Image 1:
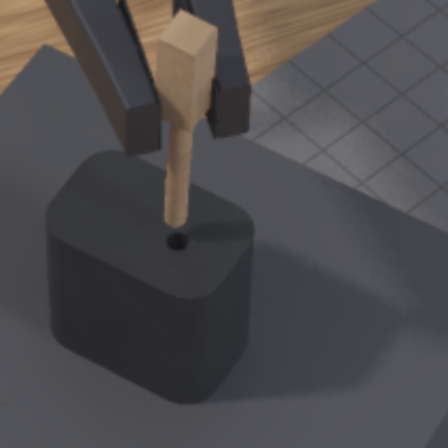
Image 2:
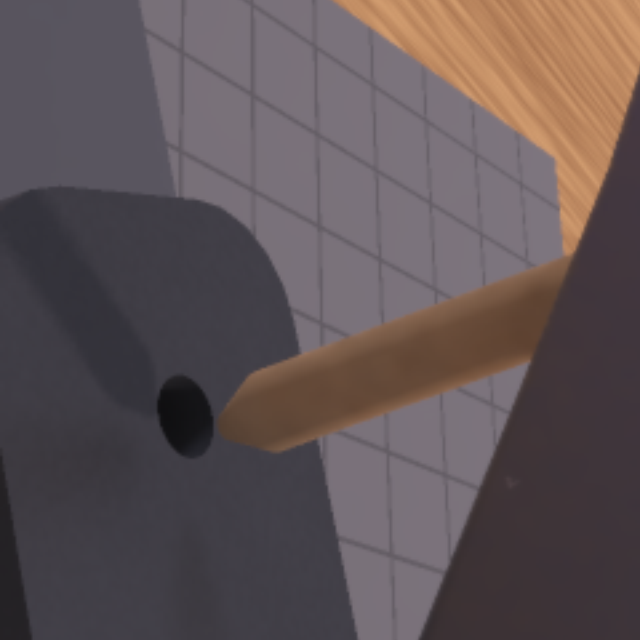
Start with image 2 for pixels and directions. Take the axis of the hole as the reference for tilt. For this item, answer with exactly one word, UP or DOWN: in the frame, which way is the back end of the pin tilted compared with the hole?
UP
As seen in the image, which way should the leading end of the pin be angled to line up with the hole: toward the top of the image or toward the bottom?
top
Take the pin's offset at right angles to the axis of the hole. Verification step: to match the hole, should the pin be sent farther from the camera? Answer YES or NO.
YES
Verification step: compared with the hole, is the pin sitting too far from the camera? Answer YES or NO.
NO
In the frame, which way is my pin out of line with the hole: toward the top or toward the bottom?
bottom
